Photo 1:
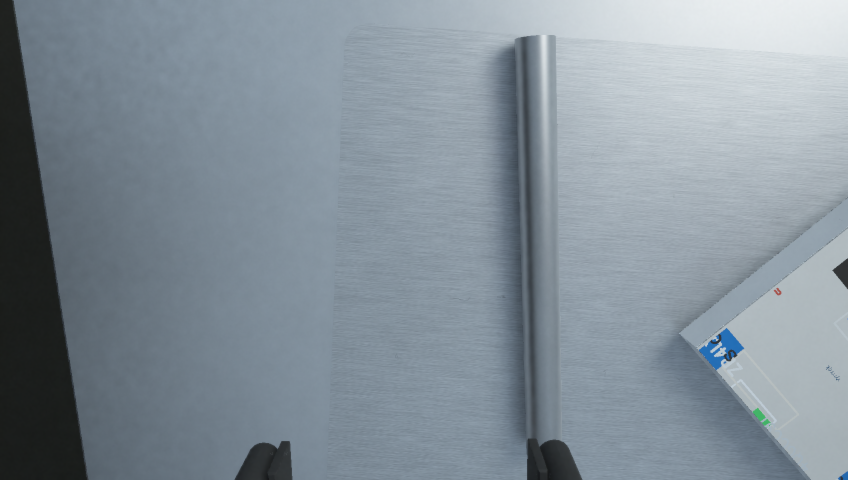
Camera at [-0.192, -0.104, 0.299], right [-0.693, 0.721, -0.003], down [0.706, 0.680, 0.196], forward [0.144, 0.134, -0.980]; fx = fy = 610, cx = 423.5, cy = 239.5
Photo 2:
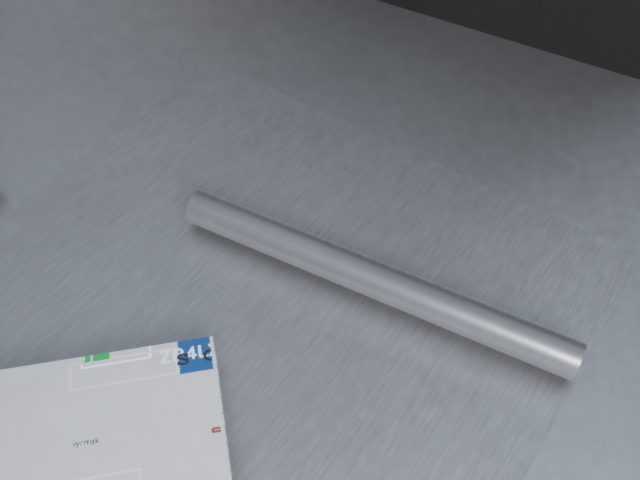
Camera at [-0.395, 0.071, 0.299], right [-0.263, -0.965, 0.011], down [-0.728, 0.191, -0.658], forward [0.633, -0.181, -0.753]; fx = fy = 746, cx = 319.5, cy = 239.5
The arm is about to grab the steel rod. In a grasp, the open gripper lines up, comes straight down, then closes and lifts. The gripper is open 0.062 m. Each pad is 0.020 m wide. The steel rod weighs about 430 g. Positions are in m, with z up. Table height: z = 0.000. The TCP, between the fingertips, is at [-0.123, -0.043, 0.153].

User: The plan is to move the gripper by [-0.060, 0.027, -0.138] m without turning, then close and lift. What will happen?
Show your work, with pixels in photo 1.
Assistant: Open fingertips: [479, 263] and [609, 262]
Their height above the table: 0.015 m
Way in: clear.
The fingers overlap it by 0.003 m from their tips.
They meet a corner or a slope.
That's too steep for friction to hold.
Answer: It slips out of the fingers as they lift.

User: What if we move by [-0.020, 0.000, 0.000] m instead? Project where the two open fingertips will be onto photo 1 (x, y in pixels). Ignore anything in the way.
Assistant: [342, 425] and [580, 422]

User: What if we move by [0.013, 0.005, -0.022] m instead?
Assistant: [292, 470] and [495, 468]

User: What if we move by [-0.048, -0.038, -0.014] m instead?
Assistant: [314, 236] and [546, 234]

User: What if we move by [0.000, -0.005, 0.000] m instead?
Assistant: [279, 462] and [514, 460]

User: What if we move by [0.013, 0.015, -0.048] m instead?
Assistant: [329, 447] and [507, 445]

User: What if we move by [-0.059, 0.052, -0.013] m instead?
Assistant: [576, 428] and [796, 426]

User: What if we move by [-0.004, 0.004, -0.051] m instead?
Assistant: [341, 390] and [520, 388]
